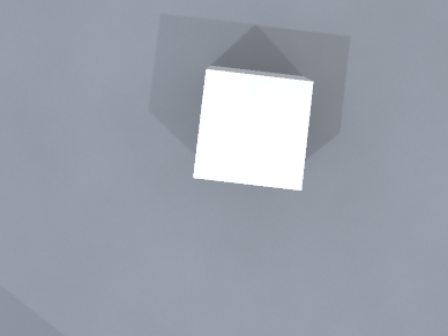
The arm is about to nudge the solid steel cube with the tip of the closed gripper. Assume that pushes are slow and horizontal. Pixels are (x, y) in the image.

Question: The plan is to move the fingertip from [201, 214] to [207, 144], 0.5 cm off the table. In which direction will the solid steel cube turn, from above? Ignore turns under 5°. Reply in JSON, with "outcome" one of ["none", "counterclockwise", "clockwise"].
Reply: {"outcome": "clockwise"}
